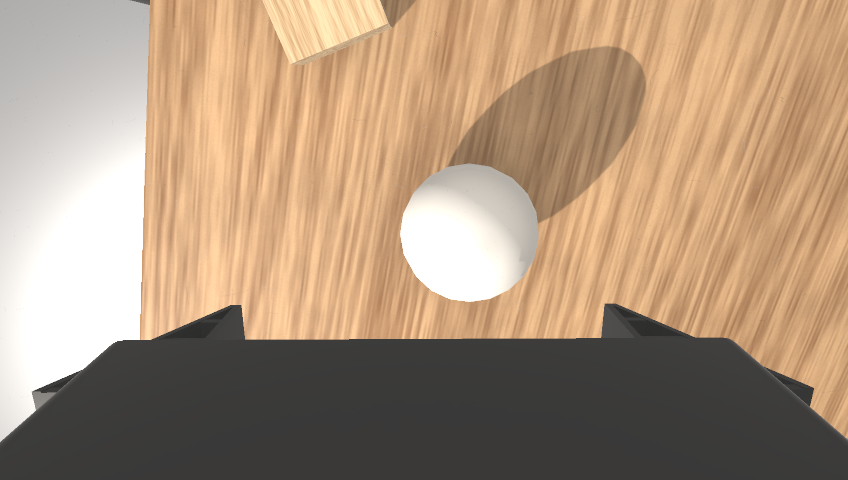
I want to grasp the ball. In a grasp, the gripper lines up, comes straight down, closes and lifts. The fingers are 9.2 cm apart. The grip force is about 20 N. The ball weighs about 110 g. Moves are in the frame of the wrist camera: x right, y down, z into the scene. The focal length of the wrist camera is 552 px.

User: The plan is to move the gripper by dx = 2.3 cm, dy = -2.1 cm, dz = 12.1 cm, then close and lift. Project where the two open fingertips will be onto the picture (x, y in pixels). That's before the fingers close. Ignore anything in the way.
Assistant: (376, 246) and (569, 245)

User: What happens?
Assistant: It slips out of the fingers as they lift.

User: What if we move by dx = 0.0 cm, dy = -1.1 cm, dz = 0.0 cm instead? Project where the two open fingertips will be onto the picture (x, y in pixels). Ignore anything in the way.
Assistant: (243, 290) and (600, 288)

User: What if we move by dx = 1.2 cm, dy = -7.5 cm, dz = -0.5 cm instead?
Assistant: (284, 31) and (656, 29)
